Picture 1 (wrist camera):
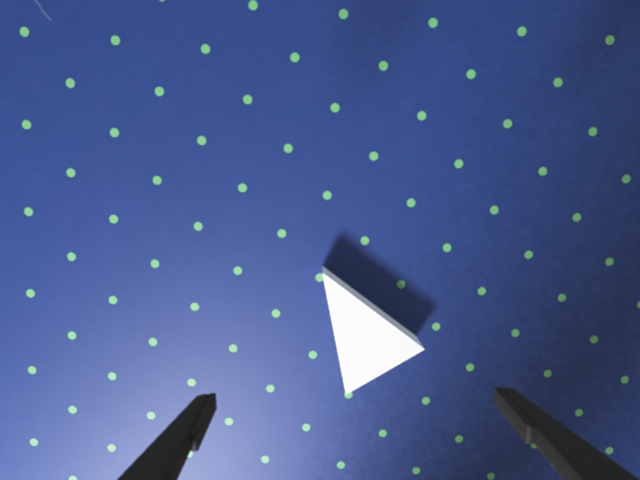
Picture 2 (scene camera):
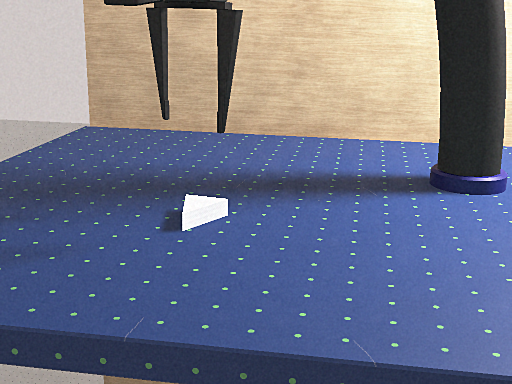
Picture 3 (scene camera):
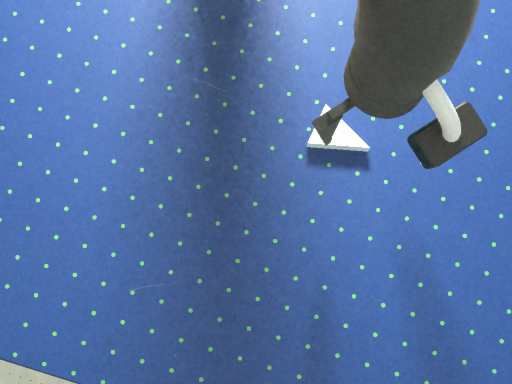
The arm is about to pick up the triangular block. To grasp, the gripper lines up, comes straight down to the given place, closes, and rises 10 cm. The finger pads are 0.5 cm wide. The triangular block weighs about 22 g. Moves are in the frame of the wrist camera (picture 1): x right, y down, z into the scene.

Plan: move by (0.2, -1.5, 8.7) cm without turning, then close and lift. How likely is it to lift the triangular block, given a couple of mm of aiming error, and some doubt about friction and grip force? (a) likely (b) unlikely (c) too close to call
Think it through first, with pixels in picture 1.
Open fingertips: (265, 303) and (422, 300)
Their height above the table: 1.0 cm
Way in: clear.
The fingers overlap it by 0.7 cm from their tips.
Width at the pads: 2.1 cm
Once gripped, the pads press on it about 20° from head-on.
Weight: about 22 g
Center of mass: (362, 333), 1.9 cm horizontally from the middle of where it's gripped
The pads can hold that.
Answer: a

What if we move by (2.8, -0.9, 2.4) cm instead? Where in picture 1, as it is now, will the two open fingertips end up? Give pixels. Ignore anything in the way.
(312, 348) and (542, 344)

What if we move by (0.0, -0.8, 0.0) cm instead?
(216, 372) and (493, 366)
